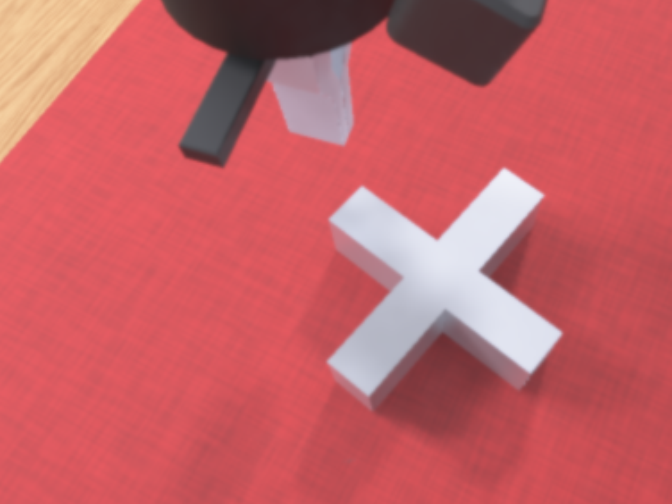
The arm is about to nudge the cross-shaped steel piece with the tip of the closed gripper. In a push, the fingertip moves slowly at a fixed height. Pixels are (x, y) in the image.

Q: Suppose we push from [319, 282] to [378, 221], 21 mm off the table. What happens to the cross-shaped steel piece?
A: It slides, and turns clockwise by about 20° (seen from above).
